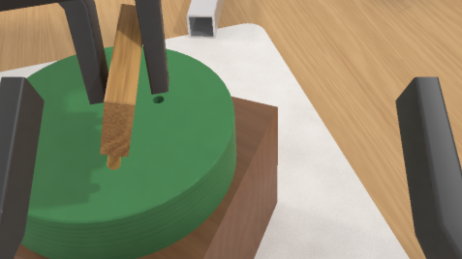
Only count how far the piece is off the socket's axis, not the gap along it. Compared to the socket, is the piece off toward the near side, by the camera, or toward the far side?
Toward the near side, 13.6 mm.

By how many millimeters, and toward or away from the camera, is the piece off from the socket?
13.6 mm toward the camera.

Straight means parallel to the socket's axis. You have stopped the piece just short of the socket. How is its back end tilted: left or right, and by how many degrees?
Right, 11.4°

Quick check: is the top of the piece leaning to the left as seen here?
No.

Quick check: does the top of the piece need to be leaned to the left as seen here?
Yes.

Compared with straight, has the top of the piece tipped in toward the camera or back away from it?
It has tipped 11.2 degrees in toward the camera.

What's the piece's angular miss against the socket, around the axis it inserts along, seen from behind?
24.5 degrees counterclockwise

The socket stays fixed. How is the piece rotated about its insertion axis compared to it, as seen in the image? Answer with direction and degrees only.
counterclockwise 24.5 degrees

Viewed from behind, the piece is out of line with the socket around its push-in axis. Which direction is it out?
Counterclockwise

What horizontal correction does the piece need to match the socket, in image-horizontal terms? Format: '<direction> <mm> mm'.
right 6.8 mm

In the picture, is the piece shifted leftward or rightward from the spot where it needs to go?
It's shifted leftward.

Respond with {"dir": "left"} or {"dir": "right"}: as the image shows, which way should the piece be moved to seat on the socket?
{"dir": "right"}

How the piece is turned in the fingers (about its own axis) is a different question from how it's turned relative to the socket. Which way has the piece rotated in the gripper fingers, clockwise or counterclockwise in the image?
Clockwise
